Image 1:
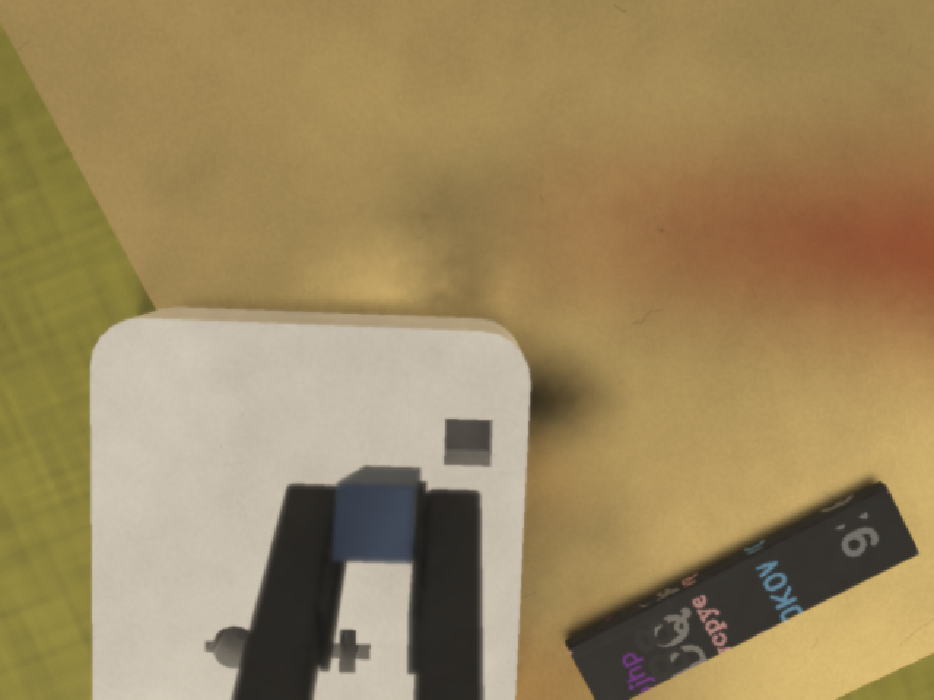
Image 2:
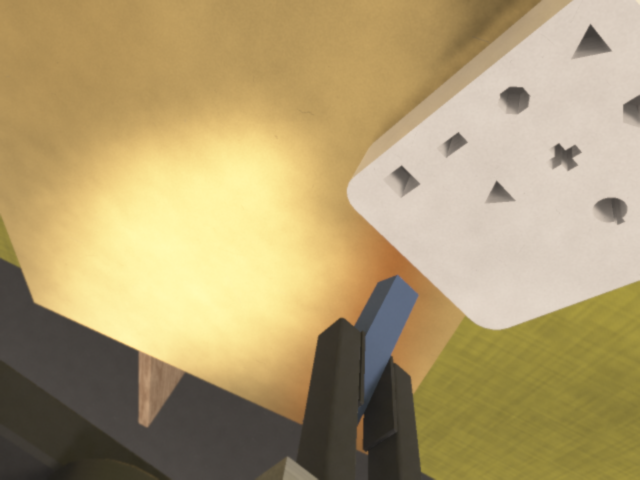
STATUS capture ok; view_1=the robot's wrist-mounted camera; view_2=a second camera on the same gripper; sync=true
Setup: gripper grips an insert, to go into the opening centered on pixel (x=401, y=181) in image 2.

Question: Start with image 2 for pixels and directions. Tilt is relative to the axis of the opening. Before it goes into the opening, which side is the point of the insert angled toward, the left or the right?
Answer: It's angled toward the right.
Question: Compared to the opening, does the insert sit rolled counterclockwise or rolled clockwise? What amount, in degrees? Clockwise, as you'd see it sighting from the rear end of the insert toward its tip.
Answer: 0 deg
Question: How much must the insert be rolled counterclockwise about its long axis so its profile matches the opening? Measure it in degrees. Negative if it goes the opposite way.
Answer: 0
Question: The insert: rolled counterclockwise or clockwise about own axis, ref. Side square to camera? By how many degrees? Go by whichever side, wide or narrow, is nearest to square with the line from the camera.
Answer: 28 deg clockwise
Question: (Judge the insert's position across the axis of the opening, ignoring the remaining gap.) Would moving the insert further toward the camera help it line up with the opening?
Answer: Yes
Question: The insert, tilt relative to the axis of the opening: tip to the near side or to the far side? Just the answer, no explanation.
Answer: Near side
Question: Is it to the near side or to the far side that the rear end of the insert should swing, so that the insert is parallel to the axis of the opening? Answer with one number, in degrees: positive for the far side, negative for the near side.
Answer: -10
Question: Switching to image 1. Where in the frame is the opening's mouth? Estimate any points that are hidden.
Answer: (468, 442)
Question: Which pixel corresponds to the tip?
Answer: (392, 494)
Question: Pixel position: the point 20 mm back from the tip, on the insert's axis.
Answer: (385, 504)
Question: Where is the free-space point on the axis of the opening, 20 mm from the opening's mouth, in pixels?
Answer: (469, 466)
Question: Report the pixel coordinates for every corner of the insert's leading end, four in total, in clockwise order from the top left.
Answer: (365, 465), (421, 467), (418, 523), (362, 521)
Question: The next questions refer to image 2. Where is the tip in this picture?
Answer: (398, 287)
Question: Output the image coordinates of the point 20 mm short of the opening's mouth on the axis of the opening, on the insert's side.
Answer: (386, 215)
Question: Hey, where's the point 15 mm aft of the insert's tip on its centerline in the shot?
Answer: (377, 328)
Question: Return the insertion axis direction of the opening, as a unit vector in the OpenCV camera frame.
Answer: [0.35, -0.61, 0.71]
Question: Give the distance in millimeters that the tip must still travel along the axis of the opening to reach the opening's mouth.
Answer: 41.0 mm
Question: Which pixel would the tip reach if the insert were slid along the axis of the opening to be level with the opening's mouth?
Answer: (425, 207)
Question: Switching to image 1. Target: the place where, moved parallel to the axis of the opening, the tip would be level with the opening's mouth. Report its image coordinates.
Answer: (404, 439)
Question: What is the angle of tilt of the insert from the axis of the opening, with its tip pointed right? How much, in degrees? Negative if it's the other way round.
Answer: -1
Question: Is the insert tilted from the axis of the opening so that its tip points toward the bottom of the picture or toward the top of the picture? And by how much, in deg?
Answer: 11 deg down
